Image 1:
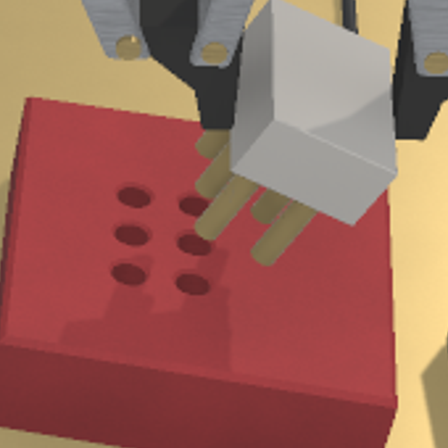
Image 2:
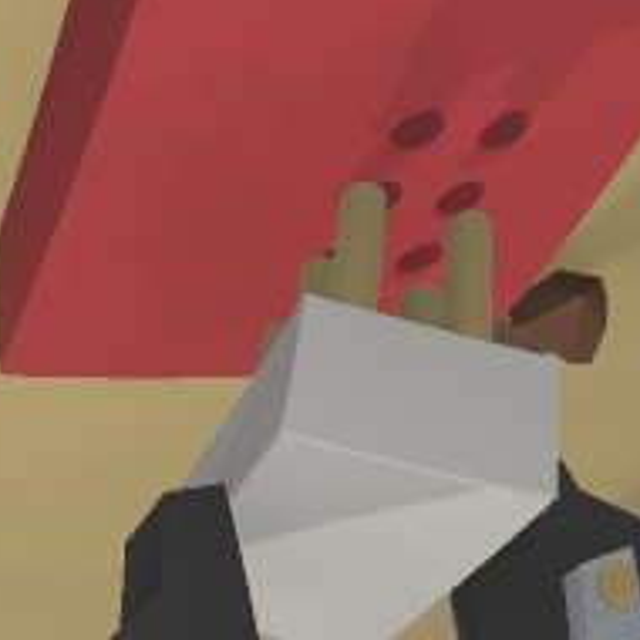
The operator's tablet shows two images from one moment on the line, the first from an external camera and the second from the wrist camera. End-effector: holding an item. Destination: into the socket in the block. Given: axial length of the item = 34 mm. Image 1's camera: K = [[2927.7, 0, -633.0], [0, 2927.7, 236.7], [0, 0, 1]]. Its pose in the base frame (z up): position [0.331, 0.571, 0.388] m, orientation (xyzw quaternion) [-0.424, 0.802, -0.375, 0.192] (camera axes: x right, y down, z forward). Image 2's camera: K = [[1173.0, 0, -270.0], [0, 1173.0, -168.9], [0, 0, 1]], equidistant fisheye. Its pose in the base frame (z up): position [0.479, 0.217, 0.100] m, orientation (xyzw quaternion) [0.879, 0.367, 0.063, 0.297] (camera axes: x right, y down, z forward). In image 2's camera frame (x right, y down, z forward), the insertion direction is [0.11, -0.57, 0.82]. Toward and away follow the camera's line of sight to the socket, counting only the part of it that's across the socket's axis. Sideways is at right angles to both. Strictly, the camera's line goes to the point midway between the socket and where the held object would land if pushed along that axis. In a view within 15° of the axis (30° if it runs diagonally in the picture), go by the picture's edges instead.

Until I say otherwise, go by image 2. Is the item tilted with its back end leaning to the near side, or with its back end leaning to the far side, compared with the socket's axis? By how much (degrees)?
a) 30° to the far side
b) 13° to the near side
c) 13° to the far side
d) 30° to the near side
b
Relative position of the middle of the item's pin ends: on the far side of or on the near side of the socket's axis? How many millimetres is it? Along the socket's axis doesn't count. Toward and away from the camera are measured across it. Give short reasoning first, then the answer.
Image 2: leading end at [372, 284], socket at [421, 203]
Image 1: leading end at [233, 202], socket at [163, 237]
Let g be the gap along the axis, d the offset away from image 2's camera, and s the offset to the right in image 2
s ≈ -8.1 mm
In image 2 it looks 6.2 mm out along the axis: 0.85 g + 0.53 d + 0.02 s = 6.2
In image 1 it looks 11.1 mm across the axis (right is positive): -0.66 d - 0.75 s = 11.1
Solving: g = 12.2 mm, d = -7.6 mm
Final answer: near side, 7.6 mm
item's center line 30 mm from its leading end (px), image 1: [323, 95]
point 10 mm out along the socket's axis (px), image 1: [173, 197]
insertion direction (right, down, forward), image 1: [-0.01, 0.76, 0.65]
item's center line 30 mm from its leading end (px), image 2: [337, 530]
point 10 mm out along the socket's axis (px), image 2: [444, 272]
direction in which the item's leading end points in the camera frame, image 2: [0.45, -0.48, 0.75]
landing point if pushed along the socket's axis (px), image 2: [346, 195]
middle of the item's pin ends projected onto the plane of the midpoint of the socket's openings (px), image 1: [220, 251]
